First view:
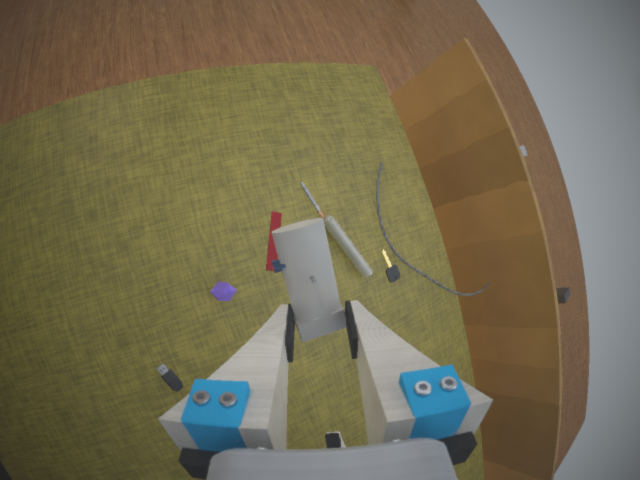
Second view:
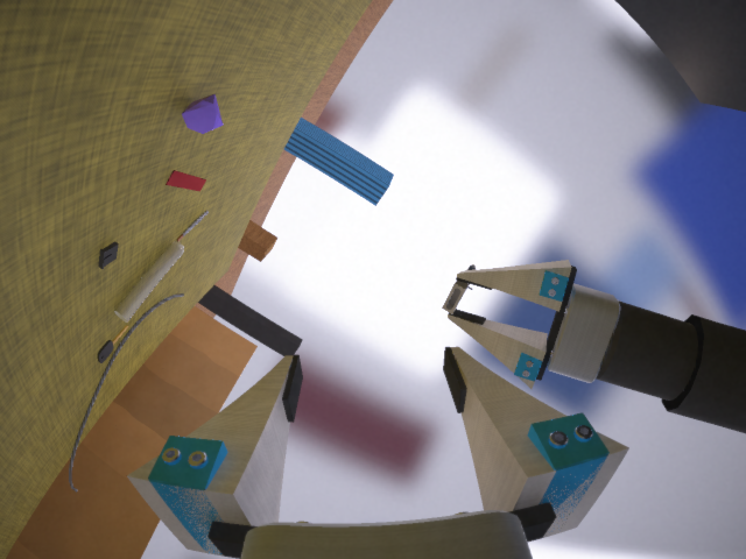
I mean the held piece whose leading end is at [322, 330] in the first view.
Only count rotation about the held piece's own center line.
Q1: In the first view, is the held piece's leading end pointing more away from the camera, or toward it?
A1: away

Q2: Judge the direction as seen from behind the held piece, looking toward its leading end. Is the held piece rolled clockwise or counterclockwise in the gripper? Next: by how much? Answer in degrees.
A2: counterclockwise, 15°
